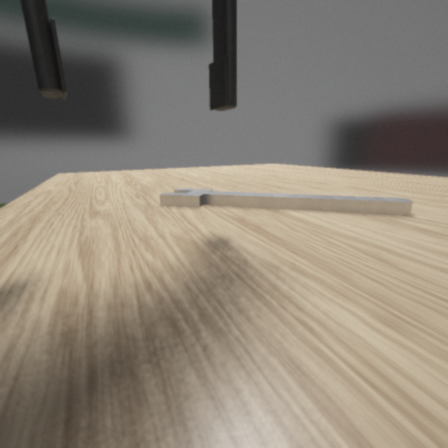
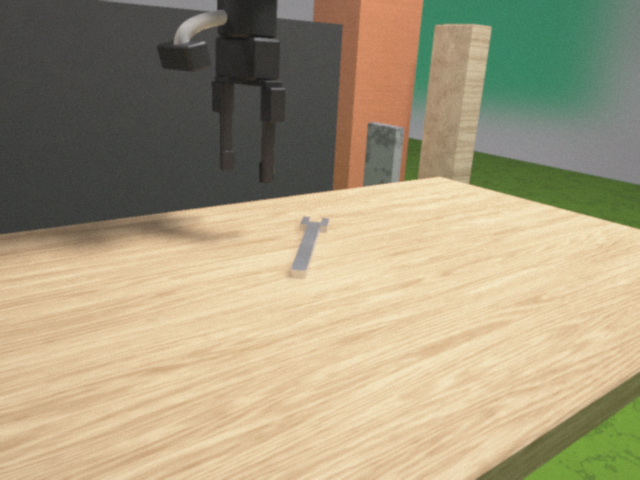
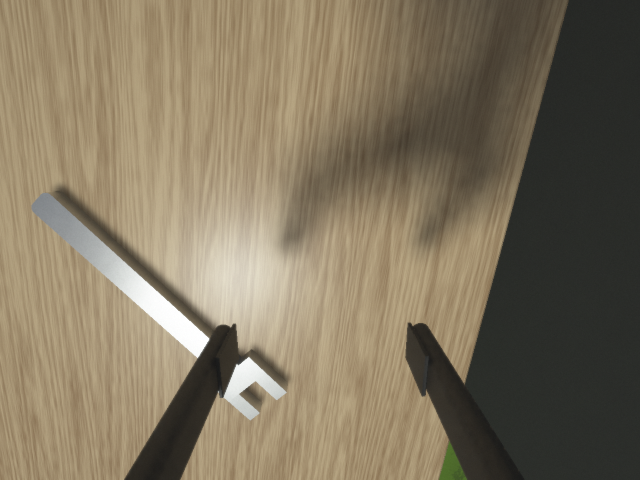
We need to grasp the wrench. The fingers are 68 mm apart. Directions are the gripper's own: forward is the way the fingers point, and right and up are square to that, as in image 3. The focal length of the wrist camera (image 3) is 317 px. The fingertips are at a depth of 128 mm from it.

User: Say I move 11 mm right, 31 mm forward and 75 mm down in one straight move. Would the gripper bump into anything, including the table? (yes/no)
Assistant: no
